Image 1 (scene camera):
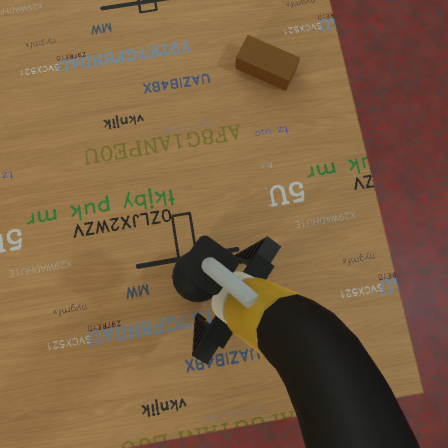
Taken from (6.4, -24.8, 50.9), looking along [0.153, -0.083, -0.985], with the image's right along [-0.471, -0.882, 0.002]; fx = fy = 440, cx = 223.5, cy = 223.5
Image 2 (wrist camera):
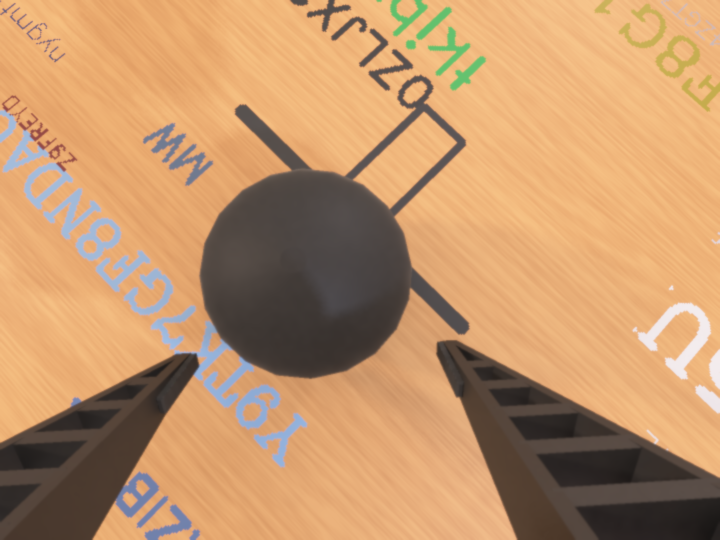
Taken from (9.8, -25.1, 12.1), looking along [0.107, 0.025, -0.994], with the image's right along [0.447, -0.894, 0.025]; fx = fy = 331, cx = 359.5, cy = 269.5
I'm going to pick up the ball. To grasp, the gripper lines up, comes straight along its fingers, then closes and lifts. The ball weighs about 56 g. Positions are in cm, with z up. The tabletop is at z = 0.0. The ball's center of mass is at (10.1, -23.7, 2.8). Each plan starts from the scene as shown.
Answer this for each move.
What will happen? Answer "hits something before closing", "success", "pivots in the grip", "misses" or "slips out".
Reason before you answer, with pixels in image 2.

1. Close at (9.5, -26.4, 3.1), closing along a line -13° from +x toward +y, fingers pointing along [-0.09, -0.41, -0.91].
Open fingertips: (305, 440) and (464, 241)
Their height above the table: 3.1 cm
Way in: clear.
The fingers overlap it by 2.3 cm from their tips.
They meet a corner or a slope.
That's too steep for friction to hold.
Answer: slips out

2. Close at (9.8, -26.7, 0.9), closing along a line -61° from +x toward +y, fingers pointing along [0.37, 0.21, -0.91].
Open fingertips: (291, 332) and (495, 322)
Their height above the table: 0.9 cm
Way in: a finger hits the ball at (275, 372).
Answer: hits something before closing

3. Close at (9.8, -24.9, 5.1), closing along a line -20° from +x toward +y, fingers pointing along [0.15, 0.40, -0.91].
Open fingertips: (214, 418) and (452, 195)
Their height above the table: 5.1 cm
Way in: clear.
The fingers overlap it by 0.2 cm from their tips.
They meet a corner or a slope.
That's too steep for friction to hold.
Answer: slips out
